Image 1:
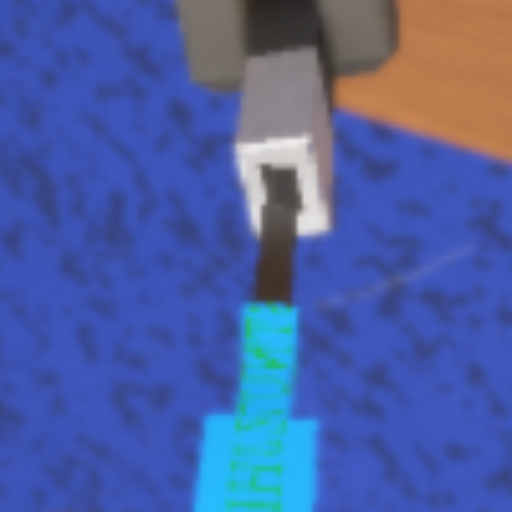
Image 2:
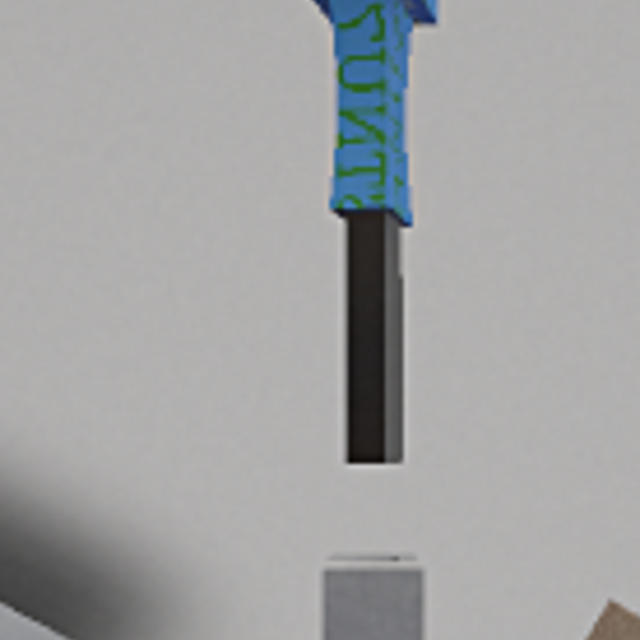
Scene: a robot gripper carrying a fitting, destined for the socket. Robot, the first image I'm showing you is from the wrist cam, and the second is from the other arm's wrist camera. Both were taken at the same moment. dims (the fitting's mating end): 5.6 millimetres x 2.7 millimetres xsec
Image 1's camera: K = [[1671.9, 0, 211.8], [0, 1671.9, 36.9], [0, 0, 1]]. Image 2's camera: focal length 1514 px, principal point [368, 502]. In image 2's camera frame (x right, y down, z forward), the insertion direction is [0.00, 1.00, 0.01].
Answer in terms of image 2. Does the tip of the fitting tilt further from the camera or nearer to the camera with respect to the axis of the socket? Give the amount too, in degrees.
0°
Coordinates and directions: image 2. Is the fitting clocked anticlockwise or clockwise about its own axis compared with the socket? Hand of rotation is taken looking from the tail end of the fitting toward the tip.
Clockwise
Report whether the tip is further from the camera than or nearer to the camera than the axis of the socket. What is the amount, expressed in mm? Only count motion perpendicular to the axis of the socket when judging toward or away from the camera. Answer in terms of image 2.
0.0 mm
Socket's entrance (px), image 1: [282, 191]
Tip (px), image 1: [279, 231]
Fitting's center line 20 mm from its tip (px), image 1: [266, 388]
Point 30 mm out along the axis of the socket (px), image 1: [263, 426]
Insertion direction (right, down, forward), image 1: [0.08, -0.44, 0.90]
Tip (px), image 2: [373, 463]
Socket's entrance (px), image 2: [373, 557]
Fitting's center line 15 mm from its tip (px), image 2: [372, 228]
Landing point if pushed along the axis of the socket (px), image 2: [373, 557]
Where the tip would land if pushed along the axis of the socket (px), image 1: [282, 191]
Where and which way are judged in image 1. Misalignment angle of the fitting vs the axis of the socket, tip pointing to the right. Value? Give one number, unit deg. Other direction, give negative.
0
